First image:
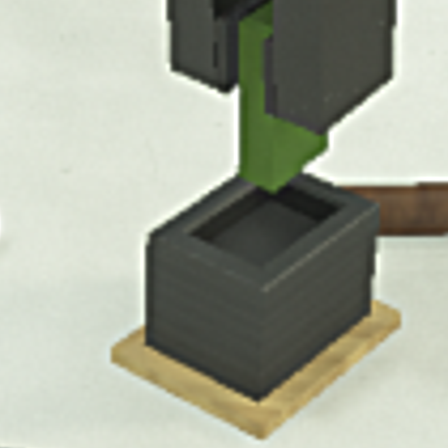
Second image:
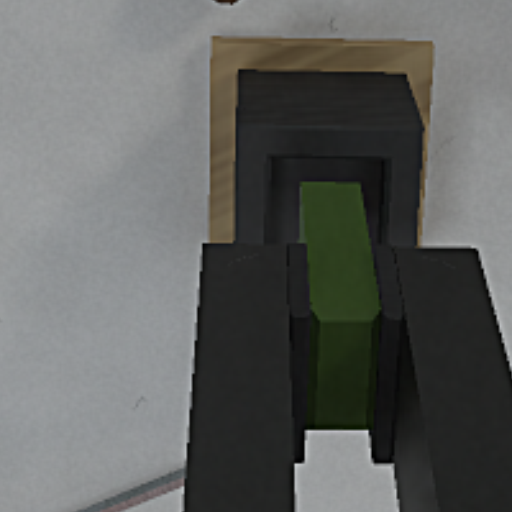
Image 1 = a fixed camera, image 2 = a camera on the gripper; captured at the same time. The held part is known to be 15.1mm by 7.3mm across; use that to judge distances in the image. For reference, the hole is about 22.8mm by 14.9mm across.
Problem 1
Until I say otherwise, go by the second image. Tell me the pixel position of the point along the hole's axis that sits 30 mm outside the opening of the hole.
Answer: [338, 354]
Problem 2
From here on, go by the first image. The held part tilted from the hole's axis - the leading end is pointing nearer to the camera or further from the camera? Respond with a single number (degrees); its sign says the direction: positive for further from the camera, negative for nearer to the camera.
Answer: 3
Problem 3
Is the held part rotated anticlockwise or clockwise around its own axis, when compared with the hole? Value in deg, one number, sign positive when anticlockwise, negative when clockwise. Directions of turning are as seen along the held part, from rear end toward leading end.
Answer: 0
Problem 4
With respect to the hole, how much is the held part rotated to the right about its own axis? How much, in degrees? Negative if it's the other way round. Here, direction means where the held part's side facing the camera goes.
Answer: 0
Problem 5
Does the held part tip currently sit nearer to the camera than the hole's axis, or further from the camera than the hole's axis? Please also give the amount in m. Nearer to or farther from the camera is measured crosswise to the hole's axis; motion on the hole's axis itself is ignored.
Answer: 0.0039 m further
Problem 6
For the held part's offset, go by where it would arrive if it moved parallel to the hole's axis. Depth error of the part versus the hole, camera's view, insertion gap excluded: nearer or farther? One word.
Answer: farther
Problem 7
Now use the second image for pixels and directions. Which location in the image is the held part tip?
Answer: [327, 233]
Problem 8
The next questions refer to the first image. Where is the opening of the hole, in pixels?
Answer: [265, 217]
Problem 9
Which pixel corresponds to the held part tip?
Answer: [283, 167]
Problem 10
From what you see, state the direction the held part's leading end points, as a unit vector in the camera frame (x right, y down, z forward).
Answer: [-0.05, 0.83, 0.56]
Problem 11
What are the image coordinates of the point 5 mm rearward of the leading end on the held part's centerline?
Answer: [283, 143]
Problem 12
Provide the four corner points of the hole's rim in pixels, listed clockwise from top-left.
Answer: [187, 230], [271, 172], [342, 204], [259, 264]
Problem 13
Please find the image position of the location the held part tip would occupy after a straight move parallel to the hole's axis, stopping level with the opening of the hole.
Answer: [281, 204]
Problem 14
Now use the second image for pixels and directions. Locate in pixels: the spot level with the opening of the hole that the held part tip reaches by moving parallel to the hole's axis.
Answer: [324, 209]
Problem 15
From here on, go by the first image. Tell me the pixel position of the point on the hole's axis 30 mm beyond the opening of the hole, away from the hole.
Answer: [274, 62]
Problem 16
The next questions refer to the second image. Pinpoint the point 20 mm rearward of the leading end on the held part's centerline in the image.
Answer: [336, 316]
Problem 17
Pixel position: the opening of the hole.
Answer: [325, 241]
